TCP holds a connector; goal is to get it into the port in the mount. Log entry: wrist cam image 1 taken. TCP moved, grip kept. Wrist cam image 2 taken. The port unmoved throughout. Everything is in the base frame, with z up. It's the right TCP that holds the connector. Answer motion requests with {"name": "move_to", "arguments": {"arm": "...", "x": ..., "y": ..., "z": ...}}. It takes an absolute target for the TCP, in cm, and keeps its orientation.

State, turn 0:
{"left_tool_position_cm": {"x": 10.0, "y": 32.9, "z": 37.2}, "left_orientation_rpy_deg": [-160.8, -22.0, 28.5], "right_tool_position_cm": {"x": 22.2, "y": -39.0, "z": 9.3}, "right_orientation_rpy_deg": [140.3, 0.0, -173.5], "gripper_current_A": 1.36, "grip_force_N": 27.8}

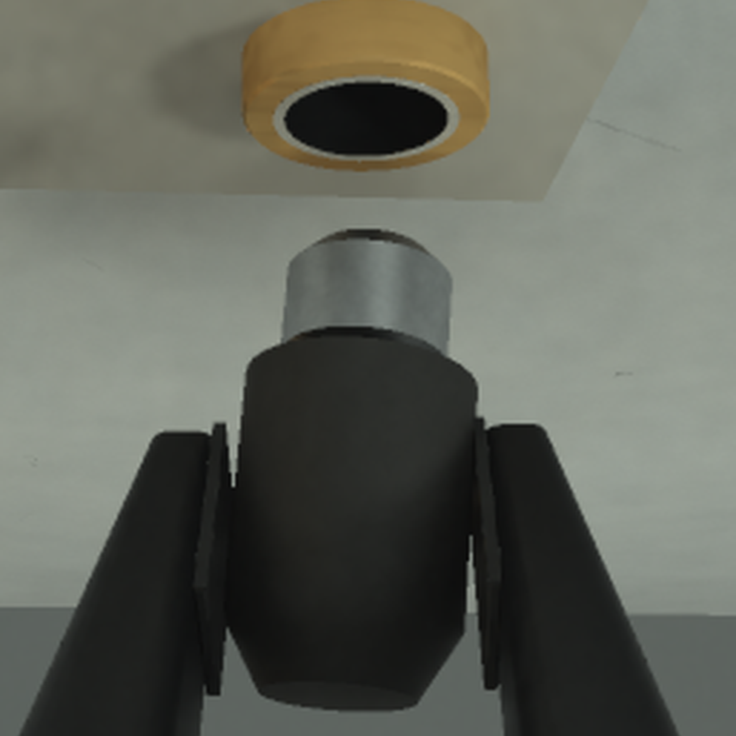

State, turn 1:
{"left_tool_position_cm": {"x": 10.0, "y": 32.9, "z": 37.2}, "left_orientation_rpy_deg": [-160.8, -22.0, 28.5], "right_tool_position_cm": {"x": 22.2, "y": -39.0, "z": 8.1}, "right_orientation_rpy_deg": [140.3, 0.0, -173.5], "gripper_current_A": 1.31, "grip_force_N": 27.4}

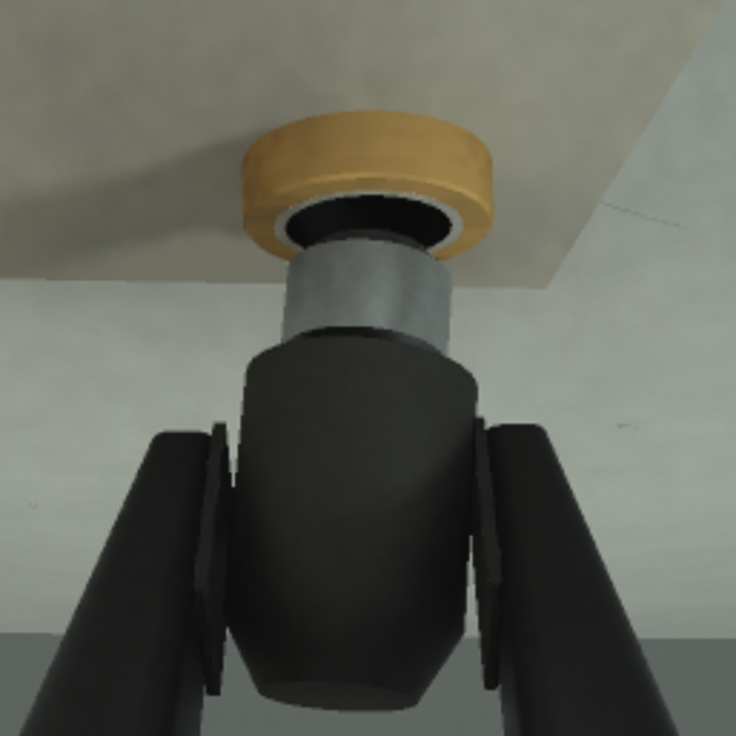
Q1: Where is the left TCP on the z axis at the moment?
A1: 37.2 cm

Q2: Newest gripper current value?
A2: 1.31 A

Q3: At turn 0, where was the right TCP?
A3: {"x": 22.2, "y": -39.0, "z": 9.3}
